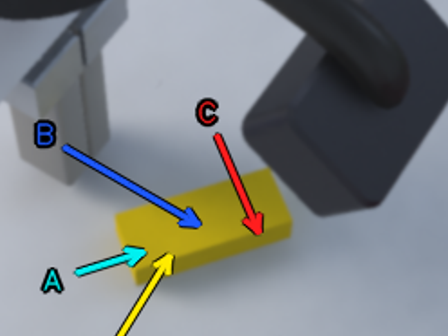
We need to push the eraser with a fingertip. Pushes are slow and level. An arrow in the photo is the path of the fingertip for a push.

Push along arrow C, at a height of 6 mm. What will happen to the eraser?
It slides, and turns clockwise by about 55° (seen from above).
